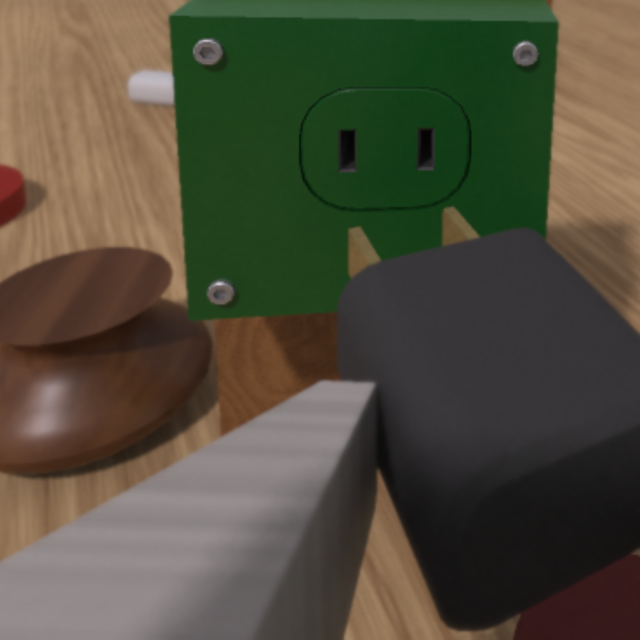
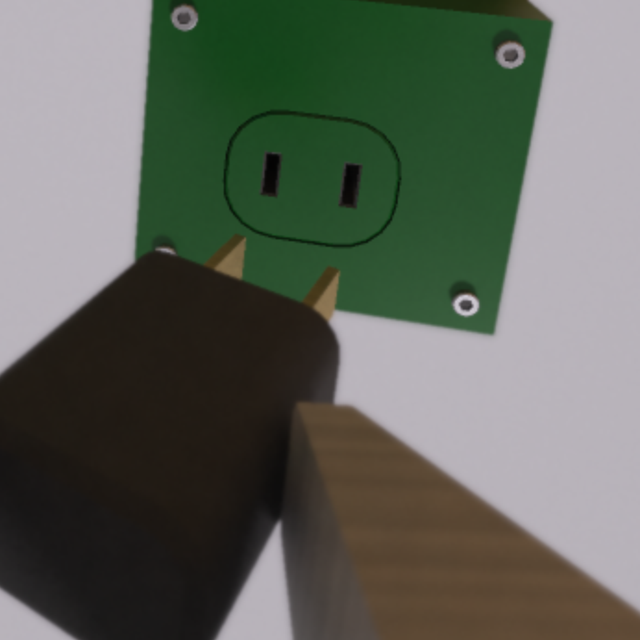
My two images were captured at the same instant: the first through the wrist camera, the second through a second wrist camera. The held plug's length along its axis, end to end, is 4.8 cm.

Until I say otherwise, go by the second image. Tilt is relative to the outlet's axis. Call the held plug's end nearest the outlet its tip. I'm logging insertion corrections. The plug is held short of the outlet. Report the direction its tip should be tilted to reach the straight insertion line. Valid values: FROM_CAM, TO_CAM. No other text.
TO_CAM

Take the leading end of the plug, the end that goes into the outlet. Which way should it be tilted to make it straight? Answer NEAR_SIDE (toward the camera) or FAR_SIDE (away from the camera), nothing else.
NEAR_SIDE

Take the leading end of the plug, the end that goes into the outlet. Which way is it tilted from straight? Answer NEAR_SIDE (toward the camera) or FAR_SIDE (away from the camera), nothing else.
FAR_SIDE

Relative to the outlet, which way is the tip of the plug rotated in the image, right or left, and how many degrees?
Right, 20 degrees

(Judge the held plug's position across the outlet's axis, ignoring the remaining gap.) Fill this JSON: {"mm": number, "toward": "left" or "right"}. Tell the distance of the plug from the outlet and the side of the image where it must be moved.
{"mm": 3, "toward": "right"}
